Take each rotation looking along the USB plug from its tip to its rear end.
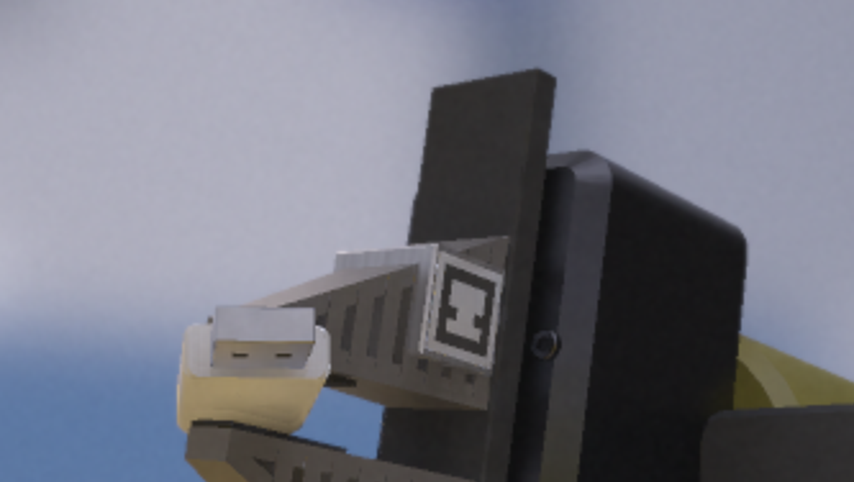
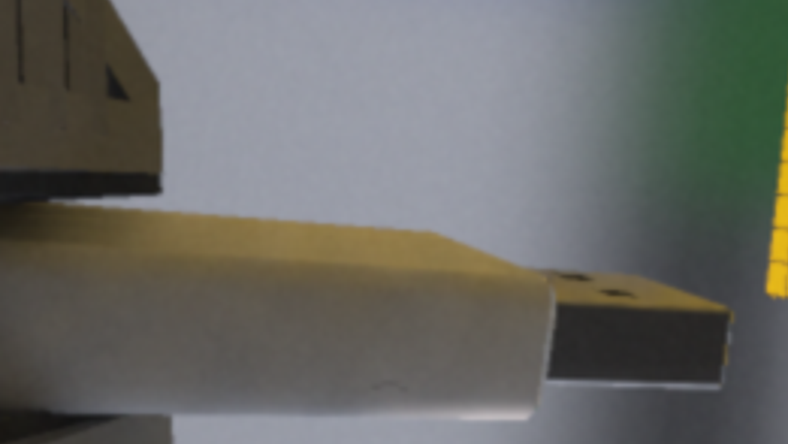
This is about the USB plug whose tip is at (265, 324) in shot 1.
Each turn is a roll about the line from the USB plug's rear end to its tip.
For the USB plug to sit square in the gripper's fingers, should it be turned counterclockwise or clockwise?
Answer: Clockwise
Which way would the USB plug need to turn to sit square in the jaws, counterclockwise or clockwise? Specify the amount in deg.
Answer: Clockwise, 8.9°
